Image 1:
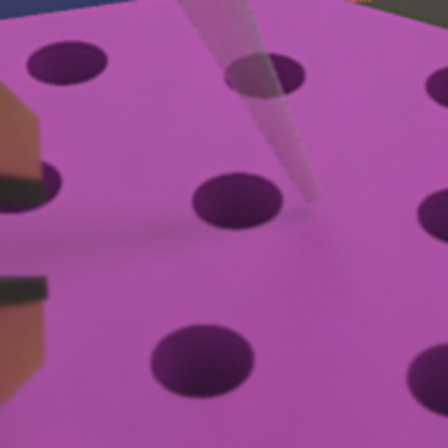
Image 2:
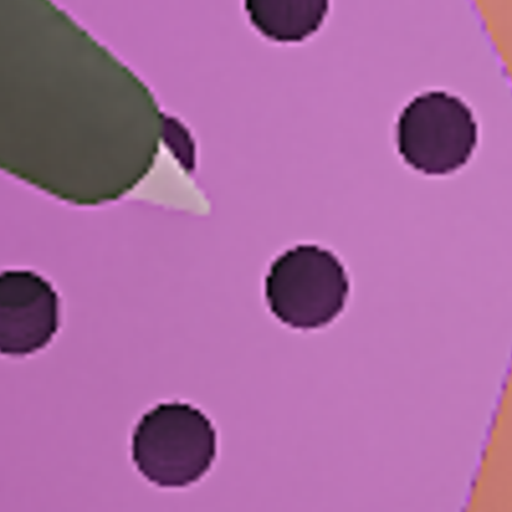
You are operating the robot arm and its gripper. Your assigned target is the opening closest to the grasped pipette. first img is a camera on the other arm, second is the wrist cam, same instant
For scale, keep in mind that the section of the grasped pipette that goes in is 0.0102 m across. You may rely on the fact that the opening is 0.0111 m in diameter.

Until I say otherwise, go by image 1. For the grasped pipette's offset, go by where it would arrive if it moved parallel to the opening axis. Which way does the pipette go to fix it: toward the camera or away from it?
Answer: Away from the camera, 2 mm.
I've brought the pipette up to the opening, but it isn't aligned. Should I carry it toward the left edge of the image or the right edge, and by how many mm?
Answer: The left edge, 9 mm
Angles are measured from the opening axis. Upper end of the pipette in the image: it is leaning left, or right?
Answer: left
